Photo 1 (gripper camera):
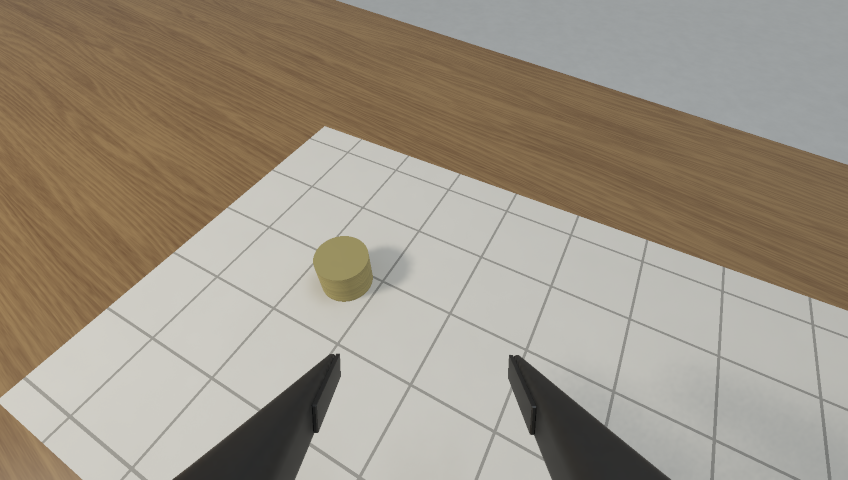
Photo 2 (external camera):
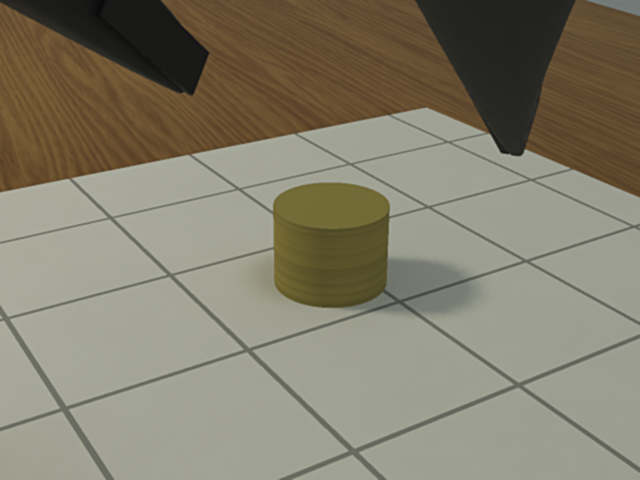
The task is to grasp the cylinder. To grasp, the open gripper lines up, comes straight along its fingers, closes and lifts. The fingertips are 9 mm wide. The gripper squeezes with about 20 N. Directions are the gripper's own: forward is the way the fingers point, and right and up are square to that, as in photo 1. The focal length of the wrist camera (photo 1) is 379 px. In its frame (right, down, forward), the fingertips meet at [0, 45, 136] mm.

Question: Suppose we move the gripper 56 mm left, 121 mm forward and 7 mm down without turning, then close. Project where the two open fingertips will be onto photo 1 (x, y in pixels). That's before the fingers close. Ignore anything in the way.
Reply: [298, 280] and [386, 281]

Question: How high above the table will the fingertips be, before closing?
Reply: 12 mm

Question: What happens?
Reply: It's held firmly, and lifts cleanly.
